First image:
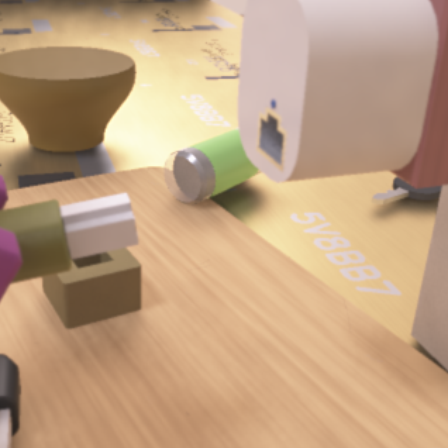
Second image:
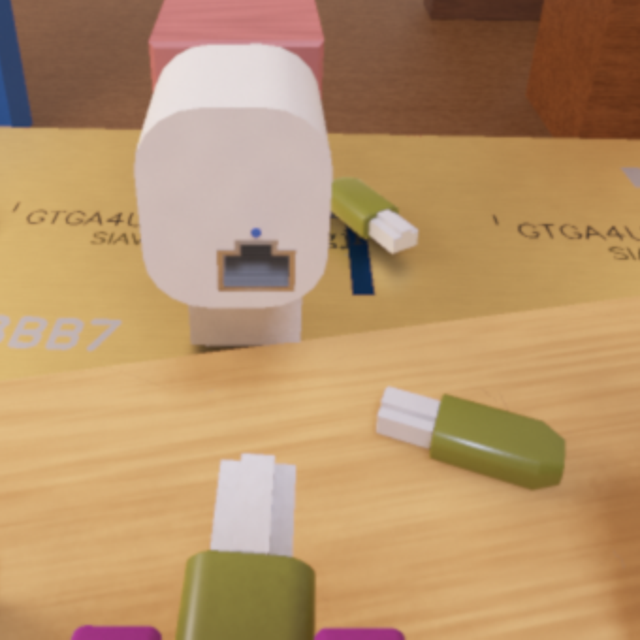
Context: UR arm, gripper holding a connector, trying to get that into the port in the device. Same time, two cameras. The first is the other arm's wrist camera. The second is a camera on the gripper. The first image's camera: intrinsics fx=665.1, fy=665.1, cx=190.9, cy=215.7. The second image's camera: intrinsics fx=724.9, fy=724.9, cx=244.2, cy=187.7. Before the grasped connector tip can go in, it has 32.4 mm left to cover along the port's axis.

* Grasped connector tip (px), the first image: [132, 219]
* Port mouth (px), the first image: [271, 141]
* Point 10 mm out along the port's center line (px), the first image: [230, 144]
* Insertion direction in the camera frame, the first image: [0.95, -0.11, 0.30]
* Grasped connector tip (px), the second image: [258, 472]
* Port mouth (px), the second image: [256, 270]
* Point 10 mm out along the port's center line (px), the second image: [256, 305]
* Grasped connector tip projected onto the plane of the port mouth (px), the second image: [258, 333]
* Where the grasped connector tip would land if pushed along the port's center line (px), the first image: [266, 203]
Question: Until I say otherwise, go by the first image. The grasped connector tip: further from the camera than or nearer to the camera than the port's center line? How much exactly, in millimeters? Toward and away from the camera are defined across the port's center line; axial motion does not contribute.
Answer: Further, 6 mm
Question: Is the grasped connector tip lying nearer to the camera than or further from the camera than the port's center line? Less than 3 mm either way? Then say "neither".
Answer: Further
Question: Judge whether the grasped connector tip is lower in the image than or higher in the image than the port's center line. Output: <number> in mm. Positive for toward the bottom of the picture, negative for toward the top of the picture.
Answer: 14
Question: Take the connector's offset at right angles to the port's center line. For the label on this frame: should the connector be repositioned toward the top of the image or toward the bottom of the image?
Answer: Top
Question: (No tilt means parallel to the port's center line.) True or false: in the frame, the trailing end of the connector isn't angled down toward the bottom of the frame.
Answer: False
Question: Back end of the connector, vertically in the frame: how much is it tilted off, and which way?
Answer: 6°, down
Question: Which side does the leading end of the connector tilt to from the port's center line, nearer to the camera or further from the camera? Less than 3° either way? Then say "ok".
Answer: Nearer
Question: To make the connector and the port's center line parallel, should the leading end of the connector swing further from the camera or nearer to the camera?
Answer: Further
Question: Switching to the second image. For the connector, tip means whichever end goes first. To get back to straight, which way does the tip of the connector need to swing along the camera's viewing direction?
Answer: Away from the camera
